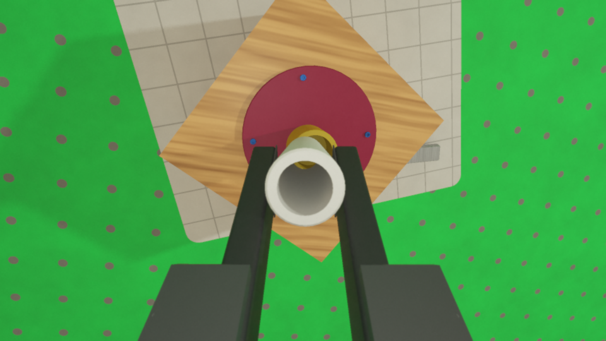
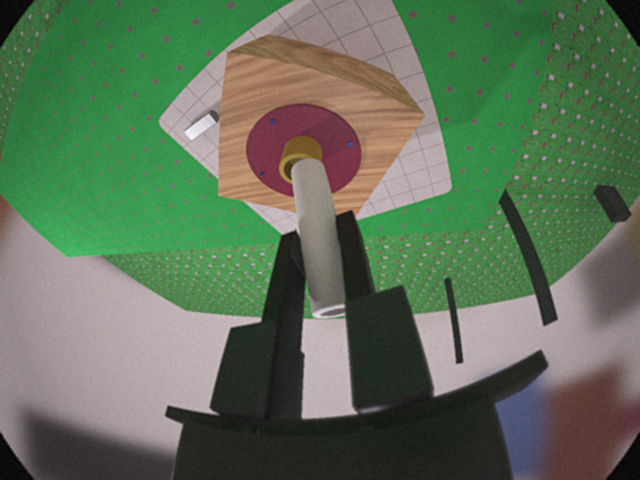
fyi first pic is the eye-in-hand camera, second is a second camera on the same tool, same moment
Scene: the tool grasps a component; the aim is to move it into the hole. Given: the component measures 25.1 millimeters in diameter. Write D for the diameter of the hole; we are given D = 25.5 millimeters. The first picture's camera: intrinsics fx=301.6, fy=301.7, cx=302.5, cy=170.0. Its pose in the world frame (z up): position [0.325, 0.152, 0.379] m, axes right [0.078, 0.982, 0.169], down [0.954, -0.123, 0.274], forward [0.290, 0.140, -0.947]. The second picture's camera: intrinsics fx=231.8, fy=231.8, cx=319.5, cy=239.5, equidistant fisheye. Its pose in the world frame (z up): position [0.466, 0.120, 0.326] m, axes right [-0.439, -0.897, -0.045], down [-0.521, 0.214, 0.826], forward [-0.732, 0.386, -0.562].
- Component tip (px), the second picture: (307, 171)
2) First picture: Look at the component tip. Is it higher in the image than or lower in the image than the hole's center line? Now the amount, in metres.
Lower, 0.0001 m
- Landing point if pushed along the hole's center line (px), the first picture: (303, 154)
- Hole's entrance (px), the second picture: (299, 170)
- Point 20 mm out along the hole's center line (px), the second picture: (296, 188)
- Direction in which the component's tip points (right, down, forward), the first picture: [0.01, -0.15, 0.99]
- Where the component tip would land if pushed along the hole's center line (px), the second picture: (308, 168)
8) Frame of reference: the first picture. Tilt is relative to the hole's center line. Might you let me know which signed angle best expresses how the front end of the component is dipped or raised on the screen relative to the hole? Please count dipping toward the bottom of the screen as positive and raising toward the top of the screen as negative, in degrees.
+8°
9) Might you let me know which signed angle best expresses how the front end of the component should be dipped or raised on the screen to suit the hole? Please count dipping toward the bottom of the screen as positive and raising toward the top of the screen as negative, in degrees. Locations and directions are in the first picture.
-8°
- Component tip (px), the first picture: (304, 155)
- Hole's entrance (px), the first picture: (314, 153)
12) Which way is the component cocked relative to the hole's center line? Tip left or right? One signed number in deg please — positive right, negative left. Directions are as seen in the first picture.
+10
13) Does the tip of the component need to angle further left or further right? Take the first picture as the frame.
Further left
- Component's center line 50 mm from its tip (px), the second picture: (318, 225)
